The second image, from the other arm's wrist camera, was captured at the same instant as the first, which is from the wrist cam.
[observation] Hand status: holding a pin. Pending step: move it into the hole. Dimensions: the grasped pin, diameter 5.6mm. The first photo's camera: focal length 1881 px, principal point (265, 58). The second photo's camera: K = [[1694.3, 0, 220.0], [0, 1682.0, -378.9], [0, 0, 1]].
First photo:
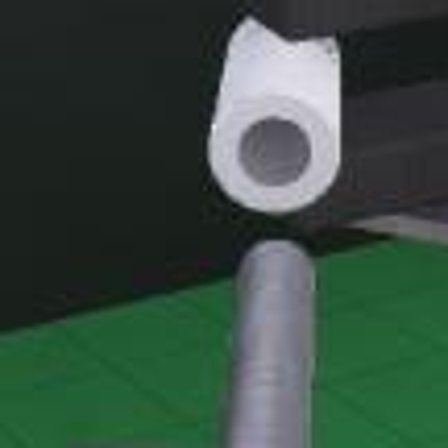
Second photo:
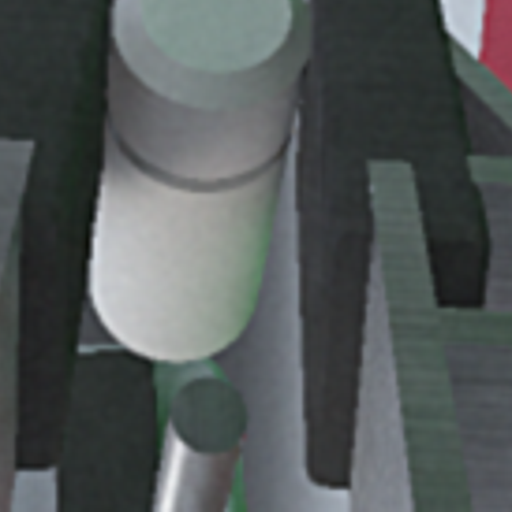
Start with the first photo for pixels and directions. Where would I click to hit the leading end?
(276, 275)
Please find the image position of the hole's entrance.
(274, 152)
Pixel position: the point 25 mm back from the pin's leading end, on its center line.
(264, 428)
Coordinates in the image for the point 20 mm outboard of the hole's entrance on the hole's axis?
(266, 239)
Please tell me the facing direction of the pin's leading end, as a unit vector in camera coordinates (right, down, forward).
[0.03, -0.26, 0.96]
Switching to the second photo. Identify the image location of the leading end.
(209, 415)
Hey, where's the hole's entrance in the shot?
(174, 282)
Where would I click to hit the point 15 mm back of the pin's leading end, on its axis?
(191, 502)
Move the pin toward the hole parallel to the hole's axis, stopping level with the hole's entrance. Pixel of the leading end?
(232, 294)
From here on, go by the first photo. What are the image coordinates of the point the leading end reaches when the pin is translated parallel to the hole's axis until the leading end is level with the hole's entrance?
(282, 196)
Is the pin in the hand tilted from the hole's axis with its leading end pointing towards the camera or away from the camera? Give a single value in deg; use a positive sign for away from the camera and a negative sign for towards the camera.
0
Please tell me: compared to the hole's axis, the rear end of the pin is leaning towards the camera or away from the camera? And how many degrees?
0°
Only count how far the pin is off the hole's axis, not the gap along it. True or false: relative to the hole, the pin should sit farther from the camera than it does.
False
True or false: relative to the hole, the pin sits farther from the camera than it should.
True
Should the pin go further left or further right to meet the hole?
left
